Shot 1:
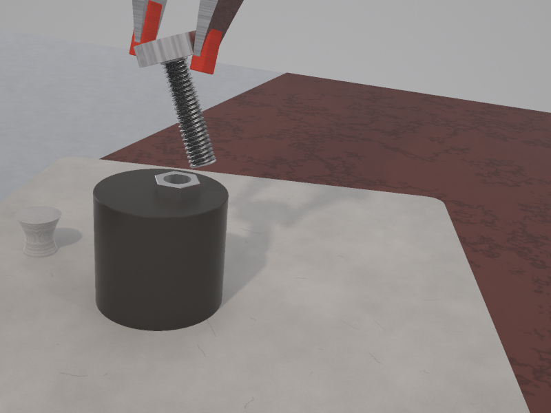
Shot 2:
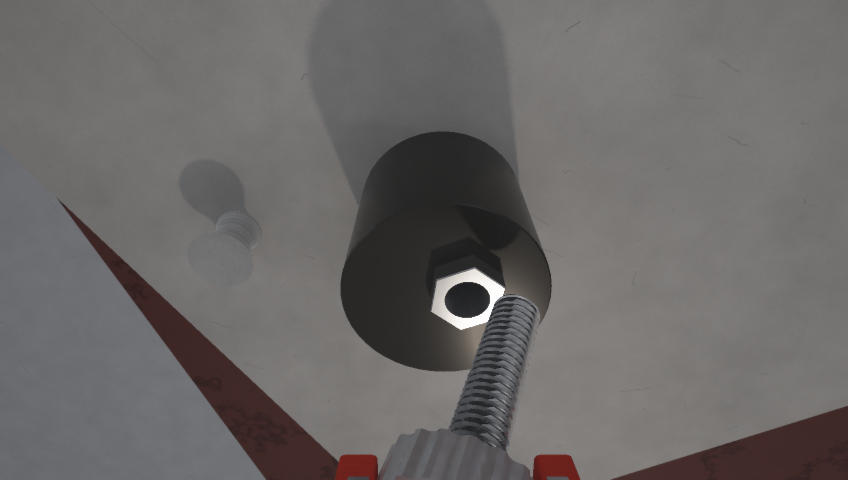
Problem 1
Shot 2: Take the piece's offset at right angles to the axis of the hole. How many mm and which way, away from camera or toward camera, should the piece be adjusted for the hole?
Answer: 2 mm away from the camera.

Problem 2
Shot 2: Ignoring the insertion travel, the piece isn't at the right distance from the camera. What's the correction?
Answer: Move it farther from the camera.

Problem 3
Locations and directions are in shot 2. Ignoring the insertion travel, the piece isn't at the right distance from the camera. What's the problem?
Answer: It's too close to the camera.

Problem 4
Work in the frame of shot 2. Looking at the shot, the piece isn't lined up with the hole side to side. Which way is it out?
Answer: Right

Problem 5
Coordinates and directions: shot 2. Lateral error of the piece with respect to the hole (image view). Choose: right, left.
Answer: Right

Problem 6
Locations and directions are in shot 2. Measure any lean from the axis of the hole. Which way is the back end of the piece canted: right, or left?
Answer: It's canted left.

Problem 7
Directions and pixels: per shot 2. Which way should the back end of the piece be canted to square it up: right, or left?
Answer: It should be canted right.
